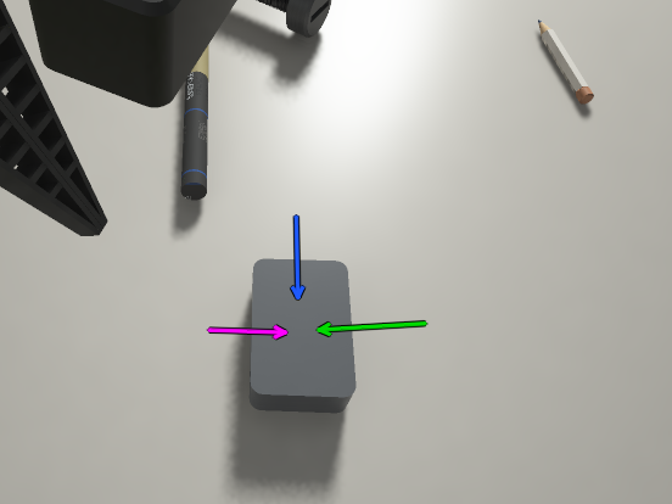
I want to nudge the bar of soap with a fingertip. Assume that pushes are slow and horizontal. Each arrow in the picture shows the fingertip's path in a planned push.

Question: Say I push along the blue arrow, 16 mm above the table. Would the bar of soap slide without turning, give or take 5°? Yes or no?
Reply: Yes
